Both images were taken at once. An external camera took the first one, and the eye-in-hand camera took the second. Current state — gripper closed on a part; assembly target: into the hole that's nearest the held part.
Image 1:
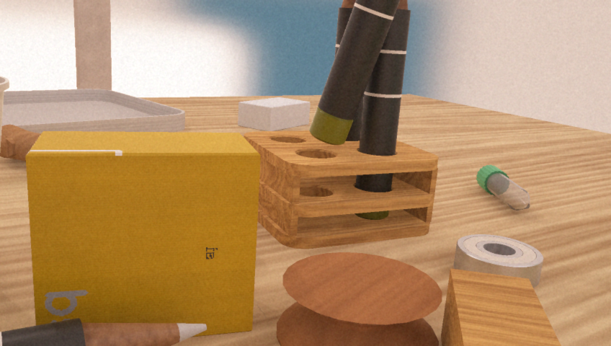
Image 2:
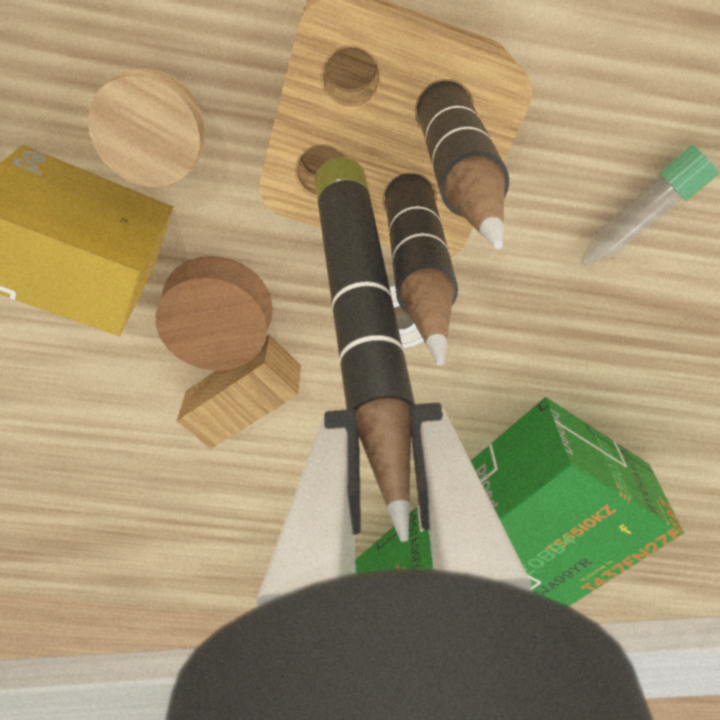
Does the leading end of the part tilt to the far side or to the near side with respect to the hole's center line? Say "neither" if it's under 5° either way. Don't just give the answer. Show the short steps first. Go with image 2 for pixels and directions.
If it were straight, the part would be seen about 21° from end-on
It's seen about 37° from end-on
Its tail end leans 37 - 21 = 16° to the far side, so its leading end points to the near side
Final answer: near side
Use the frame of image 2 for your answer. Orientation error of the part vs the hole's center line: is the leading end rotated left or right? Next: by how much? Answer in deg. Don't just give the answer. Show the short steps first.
Leading end at x=339, y=178
50 mm back along its center line: x=359, y=285
If it were straight, that would be at x=338, y=247
The difference has a component of 24.3 px right
At about 3.62 px/mm, that's 24.3 / 3.62 = 6.7 mm
Its tail end leans asin(6.7 / 50) = 8° that way, so its leading end points left
Final answer: left, 8°
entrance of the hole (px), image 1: x=316, y=153
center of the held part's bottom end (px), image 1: x=326, y=137
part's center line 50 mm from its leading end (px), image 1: x=367, y=29
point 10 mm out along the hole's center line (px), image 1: x=317, y=131
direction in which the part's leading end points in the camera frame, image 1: [-0.33, 0.88, 0.35]
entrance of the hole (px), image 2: x=322, y=172
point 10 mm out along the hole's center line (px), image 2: x=321, y=183
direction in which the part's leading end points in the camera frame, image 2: [-0.12, -0.79, 0.61]
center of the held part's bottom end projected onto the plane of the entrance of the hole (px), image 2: x=340, y=171
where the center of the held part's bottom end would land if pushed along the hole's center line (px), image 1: x=325, y=151
